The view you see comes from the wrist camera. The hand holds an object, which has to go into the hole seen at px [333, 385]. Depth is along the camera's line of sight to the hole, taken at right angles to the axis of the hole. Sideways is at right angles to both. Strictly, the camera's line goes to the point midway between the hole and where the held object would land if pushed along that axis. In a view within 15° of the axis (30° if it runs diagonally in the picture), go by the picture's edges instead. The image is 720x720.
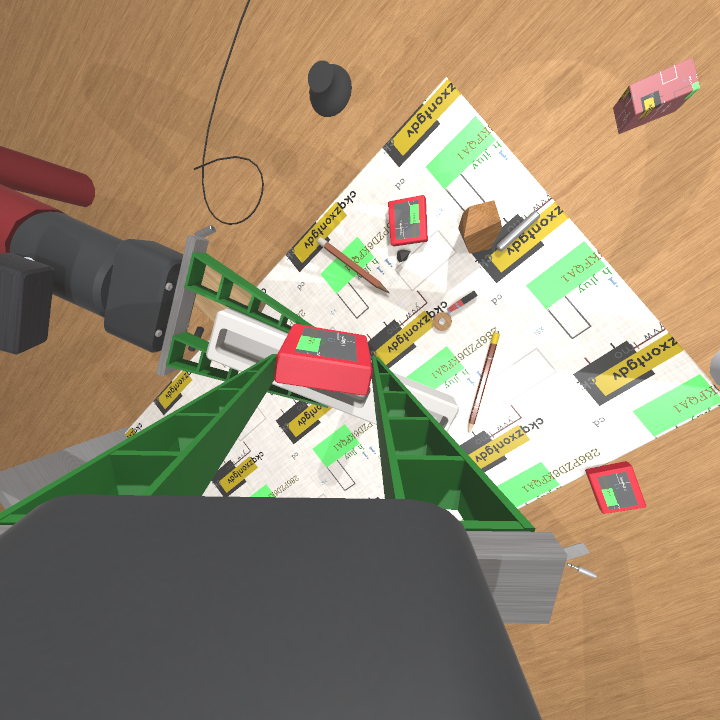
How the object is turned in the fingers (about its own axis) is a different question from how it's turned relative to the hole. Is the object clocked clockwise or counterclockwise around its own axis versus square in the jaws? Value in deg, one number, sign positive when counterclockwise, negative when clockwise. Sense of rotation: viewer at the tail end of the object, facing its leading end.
-9.1
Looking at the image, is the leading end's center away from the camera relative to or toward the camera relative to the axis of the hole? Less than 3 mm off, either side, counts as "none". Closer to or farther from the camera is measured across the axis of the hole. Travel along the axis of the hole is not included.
Toward
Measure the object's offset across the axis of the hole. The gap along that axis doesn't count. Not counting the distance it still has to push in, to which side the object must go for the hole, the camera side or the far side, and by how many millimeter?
To the far side, 28 mm.
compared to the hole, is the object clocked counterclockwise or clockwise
counterclockwise
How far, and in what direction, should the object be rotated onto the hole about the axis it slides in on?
11.5 degrees clockwise
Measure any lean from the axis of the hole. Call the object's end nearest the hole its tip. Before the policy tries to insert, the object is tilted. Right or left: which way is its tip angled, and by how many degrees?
Left, 6.8 degrees
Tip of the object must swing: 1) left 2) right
2
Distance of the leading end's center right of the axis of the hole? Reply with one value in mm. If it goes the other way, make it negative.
-15
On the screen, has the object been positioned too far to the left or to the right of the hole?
It has been positioned too far to the left.
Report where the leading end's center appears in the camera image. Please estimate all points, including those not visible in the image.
(328, 341)
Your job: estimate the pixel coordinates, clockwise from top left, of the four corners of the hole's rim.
(303, 359), (372, 387), (362, 409), (295, 383)
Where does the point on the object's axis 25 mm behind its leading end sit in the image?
(326, 354)
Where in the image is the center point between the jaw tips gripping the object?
(325, 364)
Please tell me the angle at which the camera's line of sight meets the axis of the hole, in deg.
22.9
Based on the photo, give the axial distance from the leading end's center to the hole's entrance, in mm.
3
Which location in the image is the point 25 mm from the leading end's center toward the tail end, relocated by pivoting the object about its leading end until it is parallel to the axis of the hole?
(322, 351)
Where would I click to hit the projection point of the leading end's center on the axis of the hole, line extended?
(332, 386)
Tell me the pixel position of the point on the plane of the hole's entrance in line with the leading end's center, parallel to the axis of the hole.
(329, 340)
